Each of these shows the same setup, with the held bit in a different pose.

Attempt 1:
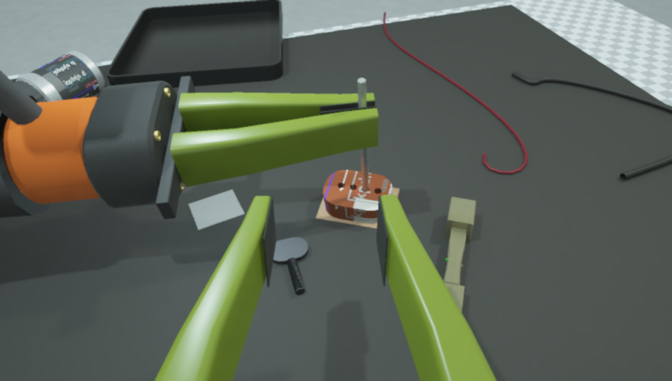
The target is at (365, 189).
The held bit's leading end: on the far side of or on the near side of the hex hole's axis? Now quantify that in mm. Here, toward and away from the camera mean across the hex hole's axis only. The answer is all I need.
0.0 mm

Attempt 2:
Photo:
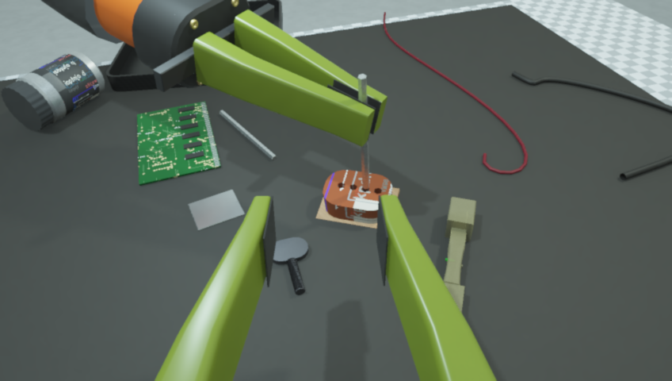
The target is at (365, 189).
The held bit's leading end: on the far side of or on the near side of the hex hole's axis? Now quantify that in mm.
0.0 mm

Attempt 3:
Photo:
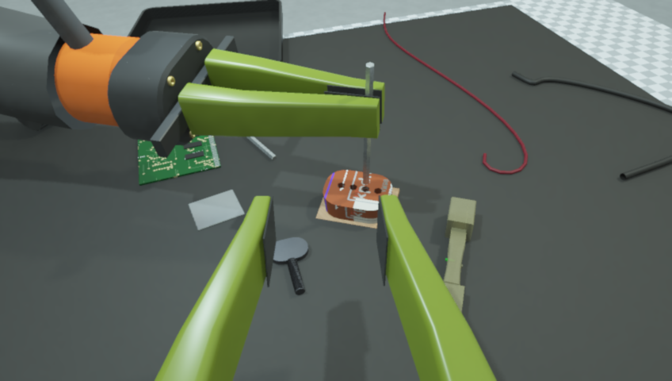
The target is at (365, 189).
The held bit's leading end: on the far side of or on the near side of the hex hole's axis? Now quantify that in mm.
near side, 1.2 mm

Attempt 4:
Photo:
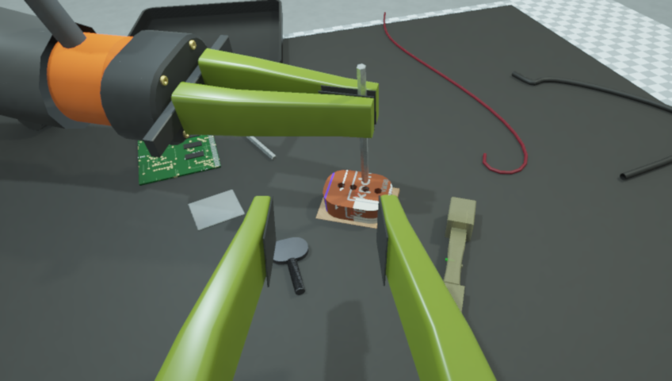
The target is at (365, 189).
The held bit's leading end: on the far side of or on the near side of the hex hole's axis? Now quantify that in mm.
0.0 mm

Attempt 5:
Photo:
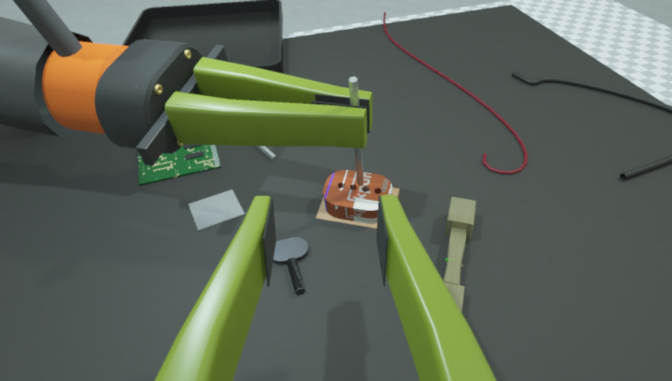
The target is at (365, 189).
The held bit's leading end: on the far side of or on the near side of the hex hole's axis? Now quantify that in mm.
far side, 1.1 mm

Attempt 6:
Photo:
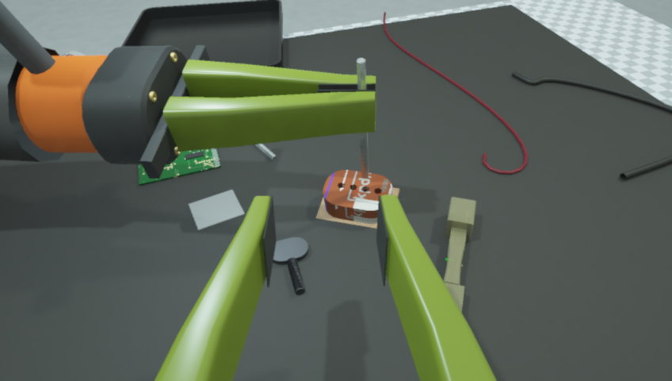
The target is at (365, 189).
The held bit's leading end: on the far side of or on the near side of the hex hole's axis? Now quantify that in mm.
0.0 mm

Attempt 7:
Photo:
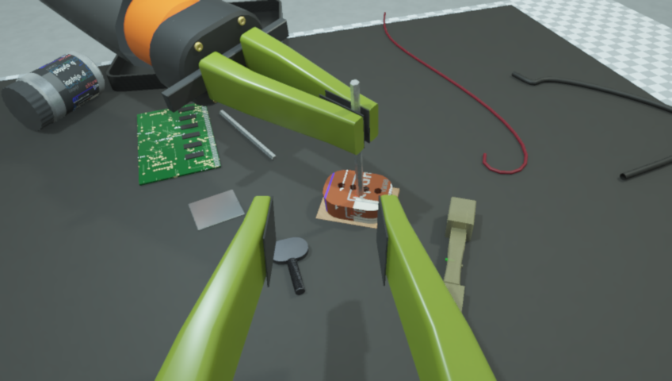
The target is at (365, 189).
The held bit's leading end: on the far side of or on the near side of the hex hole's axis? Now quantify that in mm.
near side, 8.4 mm

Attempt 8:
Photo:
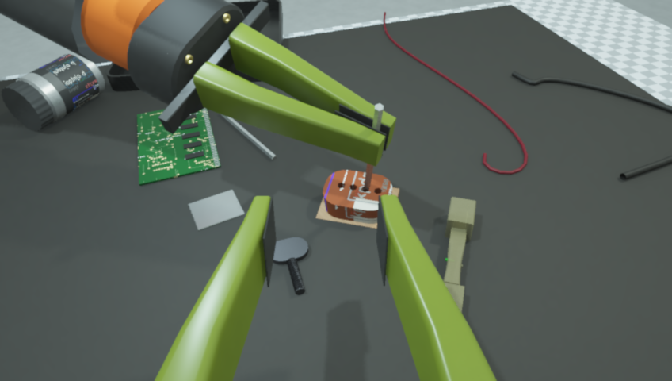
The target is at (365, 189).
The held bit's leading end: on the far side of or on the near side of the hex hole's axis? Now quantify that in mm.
far side, 2.7 mm
